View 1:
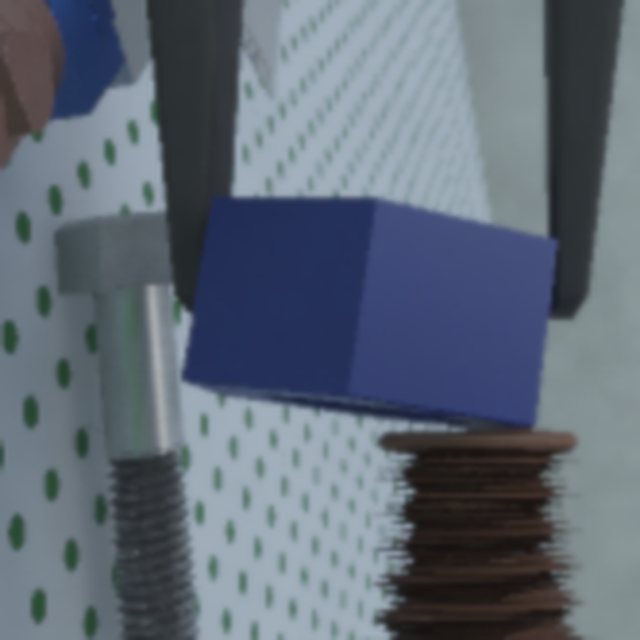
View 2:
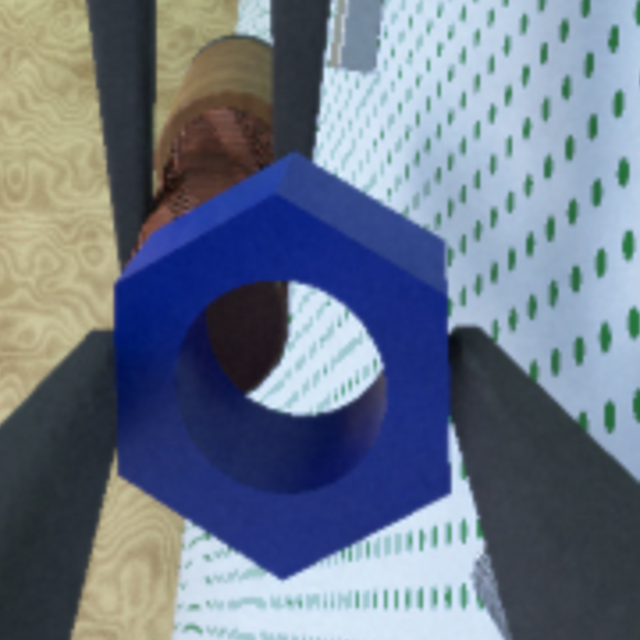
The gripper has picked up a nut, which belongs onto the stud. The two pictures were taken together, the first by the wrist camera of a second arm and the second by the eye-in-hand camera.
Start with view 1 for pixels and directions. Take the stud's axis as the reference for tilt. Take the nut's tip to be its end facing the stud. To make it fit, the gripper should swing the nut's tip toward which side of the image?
Right

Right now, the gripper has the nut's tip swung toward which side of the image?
Left
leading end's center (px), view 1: (365, 410)
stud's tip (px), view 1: (477, 433)
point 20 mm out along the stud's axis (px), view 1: (477, 261)
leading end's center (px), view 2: (298, 320)
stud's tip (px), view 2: (201, 322)
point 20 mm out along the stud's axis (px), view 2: (190, 386)
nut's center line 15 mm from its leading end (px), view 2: (284, 367)
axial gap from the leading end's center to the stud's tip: 2.5 mm
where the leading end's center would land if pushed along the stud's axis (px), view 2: (297, 313)
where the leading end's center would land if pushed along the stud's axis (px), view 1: (365, 433)

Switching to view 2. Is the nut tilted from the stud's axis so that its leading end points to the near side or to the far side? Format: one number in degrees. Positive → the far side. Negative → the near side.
-1
